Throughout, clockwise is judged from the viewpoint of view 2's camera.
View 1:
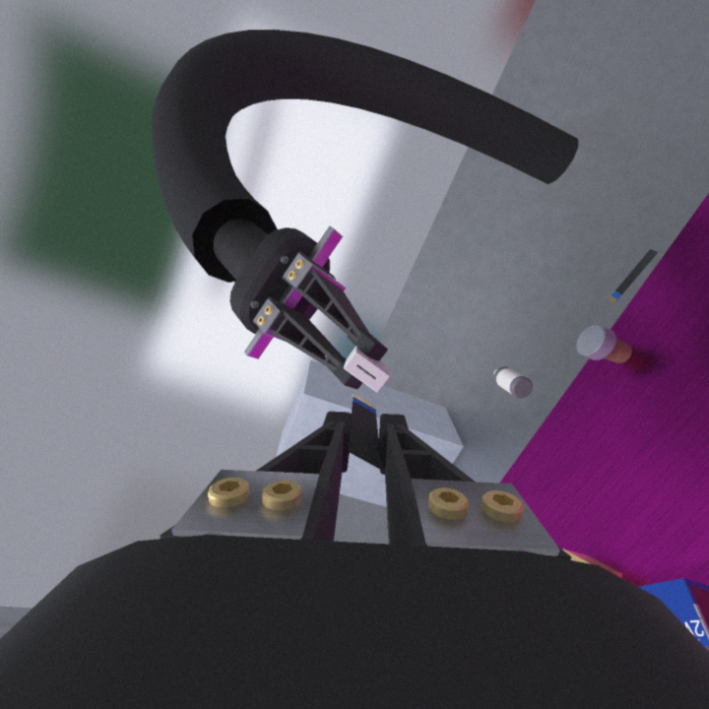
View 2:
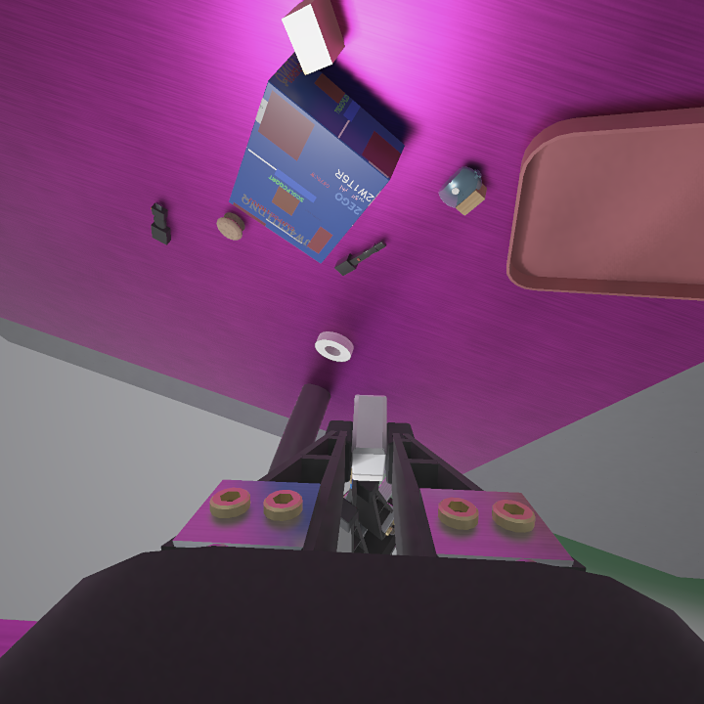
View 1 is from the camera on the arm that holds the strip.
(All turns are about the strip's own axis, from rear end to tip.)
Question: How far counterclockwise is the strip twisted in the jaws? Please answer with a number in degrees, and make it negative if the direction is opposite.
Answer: +28

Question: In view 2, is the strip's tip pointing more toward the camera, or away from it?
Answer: Toward
